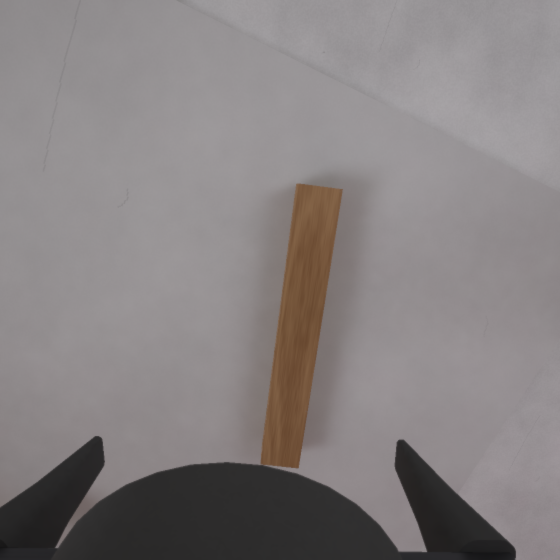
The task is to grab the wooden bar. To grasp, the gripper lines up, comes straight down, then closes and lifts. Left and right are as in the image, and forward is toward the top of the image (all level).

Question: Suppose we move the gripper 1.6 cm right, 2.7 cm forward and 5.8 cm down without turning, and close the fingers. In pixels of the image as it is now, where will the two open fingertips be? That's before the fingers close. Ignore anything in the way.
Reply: (180, 327) and (396, 330)

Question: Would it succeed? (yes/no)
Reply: no

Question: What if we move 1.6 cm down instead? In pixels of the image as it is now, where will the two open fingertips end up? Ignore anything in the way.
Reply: (122, 424) and (384, 427)

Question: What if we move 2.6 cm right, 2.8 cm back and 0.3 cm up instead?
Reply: (176, 519) and (461, 522)

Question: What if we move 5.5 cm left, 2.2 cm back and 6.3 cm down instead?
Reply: (59, 409) and (258, 411)

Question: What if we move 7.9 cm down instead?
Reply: (164, 359) and (355, 362)

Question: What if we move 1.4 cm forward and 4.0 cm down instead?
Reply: (139, 367) and (372, 370)

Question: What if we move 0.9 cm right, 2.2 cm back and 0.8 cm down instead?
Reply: (140, 485) and (408, 488)

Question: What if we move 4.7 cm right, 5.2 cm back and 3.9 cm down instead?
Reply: (241, 489) and (458, 491)
